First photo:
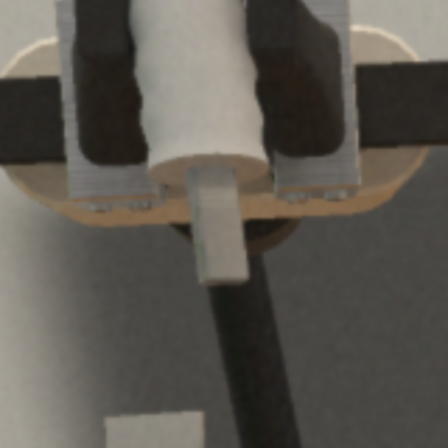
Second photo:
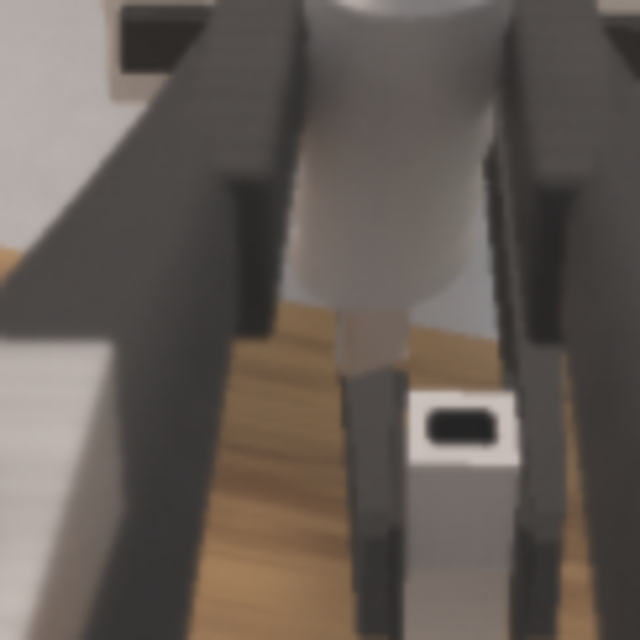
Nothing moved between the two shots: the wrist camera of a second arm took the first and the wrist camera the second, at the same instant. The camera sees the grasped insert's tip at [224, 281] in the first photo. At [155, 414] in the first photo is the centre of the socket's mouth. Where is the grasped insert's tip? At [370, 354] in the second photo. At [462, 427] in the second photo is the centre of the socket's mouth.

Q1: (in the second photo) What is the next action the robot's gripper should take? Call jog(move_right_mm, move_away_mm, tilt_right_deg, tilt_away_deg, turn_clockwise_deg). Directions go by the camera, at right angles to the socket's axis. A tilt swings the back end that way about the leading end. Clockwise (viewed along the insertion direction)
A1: jog(9.8, 6.2, -4, 5, 23)
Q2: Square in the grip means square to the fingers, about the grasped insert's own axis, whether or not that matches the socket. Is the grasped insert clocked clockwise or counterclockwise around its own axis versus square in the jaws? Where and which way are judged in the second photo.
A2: Counterclockwise
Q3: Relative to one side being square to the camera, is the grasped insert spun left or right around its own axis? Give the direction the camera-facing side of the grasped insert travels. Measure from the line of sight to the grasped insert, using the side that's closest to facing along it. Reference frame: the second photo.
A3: Right
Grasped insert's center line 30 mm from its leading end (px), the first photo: [197, 80]
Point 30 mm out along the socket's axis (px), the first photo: [142, 191]
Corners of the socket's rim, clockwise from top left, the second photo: [428, 410], [494, 411], [496, 445], [428, 443]
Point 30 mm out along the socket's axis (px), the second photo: [473, 219]
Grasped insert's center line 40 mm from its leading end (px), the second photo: [405, 52]
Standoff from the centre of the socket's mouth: 18.1 mm
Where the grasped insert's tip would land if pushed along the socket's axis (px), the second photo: [369, 477]
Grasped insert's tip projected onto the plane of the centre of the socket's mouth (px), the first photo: [232, 410]
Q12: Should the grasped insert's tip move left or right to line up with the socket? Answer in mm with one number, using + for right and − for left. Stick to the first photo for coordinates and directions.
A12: -10.4
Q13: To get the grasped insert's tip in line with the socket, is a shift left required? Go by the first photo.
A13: Yes
